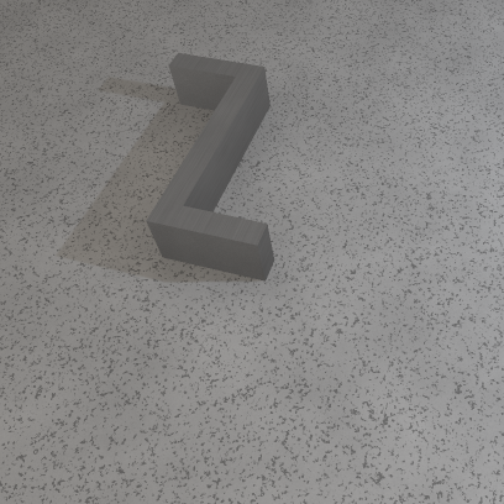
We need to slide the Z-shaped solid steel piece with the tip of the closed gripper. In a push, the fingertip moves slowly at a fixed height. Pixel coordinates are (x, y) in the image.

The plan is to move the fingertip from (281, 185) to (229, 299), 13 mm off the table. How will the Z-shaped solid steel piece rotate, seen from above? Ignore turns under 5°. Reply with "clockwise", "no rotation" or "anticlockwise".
clockwise
